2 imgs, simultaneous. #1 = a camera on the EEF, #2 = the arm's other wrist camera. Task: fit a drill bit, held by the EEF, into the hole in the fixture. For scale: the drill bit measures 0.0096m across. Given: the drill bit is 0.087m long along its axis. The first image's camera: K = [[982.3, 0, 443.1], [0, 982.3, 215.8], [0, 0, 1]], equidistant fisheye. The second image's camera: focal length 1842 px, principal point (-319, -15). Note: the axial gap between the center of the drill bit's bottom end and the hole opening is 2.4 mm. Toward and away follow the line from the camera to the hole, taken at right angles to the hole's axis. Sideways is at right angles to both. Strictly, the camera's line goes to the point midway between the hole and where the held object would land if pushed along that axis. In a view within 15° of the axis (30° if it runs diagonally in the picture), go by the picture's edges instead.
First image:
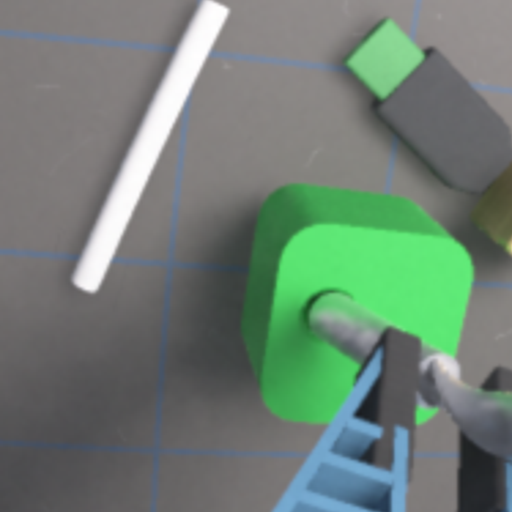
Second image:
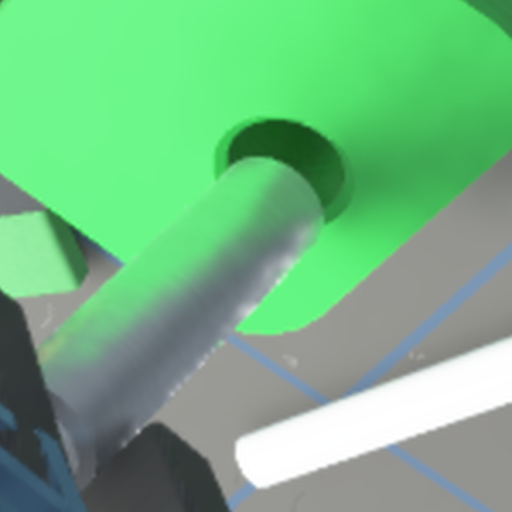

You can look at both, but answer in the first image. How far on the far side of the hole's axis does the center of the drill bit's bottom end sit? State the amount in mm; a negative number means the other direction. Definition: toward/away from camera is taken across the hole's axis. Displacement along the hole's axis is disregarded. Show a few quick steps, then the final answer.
The first image: leading end at (329, 315), hole at (329, 316)
The second image: leading end at (275, 201), hole at (282, 174)
Let g be the gap along the axis, d the offset away from the first image's camera, and s the offset to the right in the first image
s ≈ 0.1 mm
In the first image it looks -0.2 mm out along the axis: 0.42 g + 0.91 d = -0.2
In the second image it looks 2.5 mm out along the axis: 0.59 g - 0.78 d + 0.23 s = 2.5
Solving: g = 2.4 mm, d = -1.3 mm
So: -1.3
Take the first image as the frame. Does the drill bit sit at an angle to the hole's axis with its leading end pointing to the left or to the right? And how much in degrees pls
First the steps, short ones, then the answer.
Leading end at (329, 315)
50 mm back along its center line: (477, 407)
If it were straight, that would be at (399, 438)
The difference has a component of 84.5 px to the right
At about 6.61 px/mm, that's 84.5 / 6.61 = 12.8 mm
Its tail end leans asin(12.8 / 50) = 15° that way, so its leading end points to the left
So: 15° left
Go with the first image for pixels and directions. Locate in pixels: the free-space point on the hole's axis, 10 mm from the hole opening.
(340, 336)
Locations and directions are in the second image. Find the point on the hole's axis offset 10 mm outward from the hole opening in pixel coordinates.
(258, 239)
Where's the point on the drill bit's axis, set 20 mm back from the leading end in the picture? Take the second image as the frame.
(161, 315)
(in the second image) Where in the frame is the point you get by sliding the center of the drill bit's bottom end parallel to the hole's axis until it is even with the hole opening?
(281, 186)
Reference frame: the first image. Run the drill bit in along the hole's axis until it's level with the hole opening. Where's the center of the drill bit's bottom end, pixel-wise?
(326, 310)
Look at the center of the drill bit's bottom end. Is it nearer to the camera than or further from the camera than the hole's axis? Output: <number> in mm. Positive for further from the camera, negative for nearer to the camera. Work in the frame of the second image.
+1.3
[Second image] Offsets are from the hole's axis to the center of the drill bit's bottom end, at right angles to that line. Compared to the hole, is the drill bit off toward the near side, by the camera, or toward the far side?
Toward the far side, 1.3 mm.
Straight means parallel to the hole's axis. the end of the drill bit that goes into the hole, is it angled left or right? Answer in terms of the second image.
right
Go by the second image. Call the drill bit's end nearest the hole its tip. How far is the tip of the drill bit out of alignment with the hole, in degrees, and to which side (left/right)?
15 degrees, right
